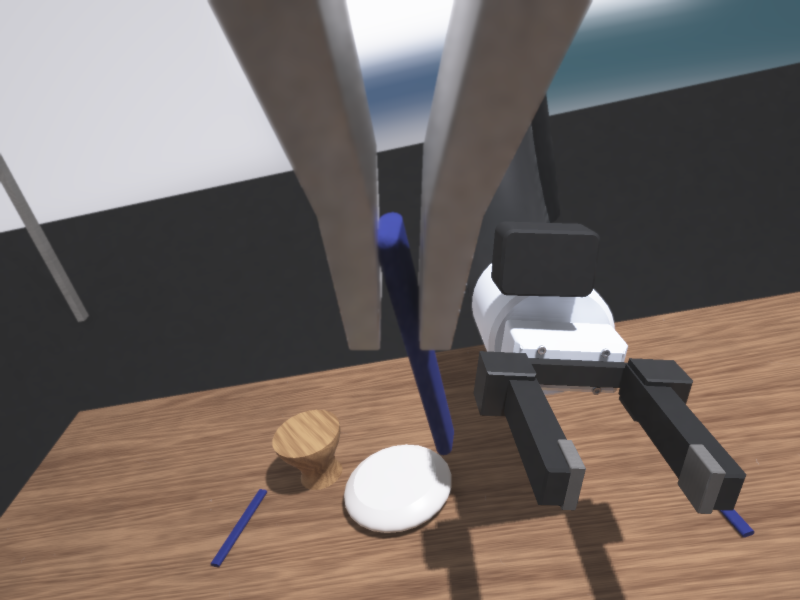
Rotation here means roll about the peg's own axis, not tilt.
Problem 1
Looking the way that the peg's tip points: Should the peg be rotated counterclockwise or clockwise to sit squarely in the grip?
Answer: counterclockwise
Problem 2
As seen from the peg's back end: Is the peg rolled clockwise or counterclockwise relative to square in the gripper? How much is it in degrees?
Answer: clockwise, 10°
